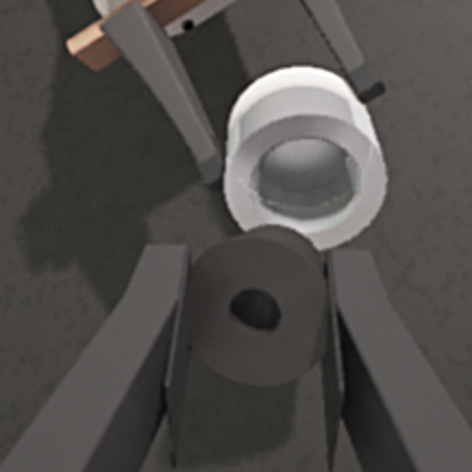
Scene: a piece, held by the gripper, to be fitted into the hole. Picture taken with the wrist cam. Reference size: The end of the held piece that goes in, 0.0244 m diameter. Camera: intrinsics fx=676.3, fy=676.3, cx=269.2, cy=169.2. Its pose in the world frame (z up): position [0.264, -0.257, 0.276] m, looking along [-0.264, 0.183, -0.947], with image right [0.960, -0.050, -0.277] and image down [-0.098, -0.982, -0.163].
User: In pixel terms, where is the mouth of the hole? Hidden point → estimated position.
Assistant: [306, 186]
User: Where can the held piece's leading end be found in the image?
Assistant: [274, 272]
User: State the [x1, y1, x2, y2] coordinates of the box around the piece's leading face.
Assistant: [225, 224, 324, 319]
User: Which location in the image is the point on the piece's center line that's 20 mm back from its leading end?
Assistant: [258, 306]
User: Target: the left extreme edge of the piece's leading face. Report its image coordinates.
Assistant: [225, 273]
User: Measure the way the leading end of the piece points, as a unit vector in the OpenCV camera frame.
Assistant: [0.18, -0.22, 0.96]
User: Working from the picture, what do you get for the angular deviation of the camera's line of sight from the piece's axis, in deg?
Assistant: 24 deg
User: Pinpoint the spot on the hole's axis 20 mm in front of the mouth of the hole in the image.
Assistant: [311, 228]
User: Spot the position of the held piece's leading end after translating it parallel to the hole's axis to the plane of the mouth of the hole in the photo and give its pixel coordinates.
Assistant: [271, 198]
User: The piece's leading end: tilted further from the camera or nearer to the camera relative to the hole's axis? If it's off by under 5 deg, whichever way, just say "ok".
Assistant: further
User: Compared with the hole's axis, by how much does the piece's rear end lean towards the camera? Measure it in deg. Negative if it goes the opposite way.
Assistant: +19
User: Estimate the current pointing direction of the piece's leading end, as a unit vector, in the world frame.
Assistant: [-0.06, 0.38, -0.92]
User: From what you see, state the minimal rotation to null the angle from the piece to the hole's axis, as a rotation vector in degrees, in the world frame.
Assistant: [19, 8, 2]
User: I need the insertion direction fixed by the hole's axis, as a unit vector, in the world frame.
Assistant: [-0.20, 0.66, -0.73]
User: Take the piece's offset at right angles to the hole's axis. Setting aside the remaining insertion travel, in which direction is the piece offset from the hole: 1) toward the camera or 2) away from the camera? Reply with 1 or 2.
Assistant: 2
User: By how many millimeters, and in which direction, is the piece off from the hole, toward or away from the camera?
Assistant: 2.8 mm away from the camera
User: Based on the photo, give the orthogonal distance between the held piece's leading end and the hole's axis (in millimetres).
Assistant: 10.4 mm
